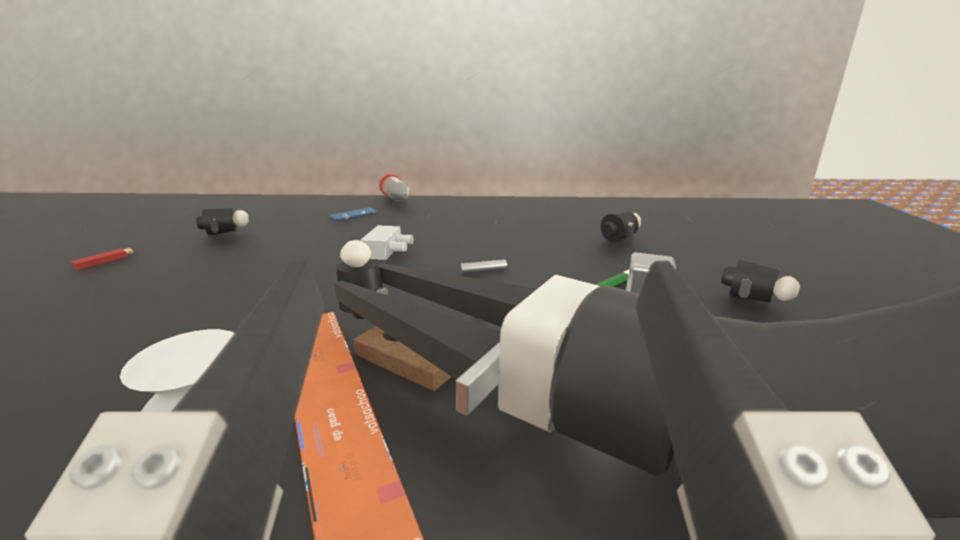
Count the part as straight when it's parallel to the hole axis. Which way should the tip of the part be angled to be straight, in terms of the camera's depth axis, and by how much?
Away from the camera, 3°
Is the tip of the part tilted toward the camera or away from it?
toward
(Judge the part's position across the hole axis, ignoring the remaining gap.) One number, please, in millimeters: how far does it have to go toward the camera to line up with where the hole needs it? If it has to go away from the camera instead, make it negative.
+19 mm
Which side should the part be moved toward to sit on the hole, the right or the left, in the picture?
right
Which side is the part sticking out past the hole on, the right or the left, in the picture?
left
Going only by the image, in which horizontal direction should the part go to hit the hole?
Rightward
